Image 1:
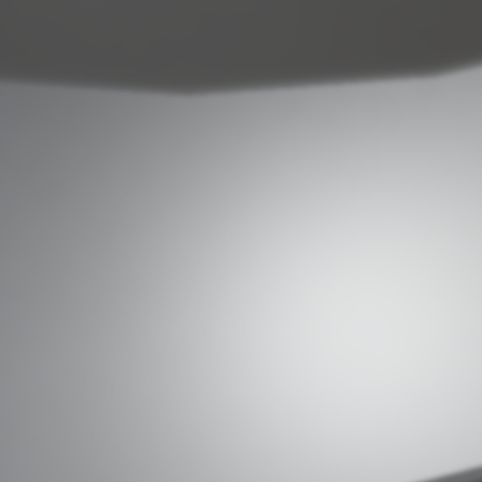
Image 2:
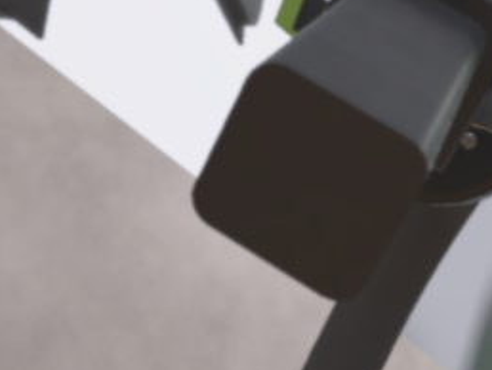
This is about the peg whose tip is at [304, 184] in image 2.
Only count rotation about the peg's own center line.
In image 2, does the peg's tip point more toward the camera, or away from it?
toward
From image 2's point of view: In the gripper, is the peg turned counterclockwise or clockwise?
clockwise
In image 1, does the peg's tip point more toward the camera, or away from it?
away
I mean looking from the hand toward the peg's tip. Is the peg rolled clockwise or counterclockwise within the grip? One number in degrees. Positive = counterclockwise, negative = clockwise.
15.4
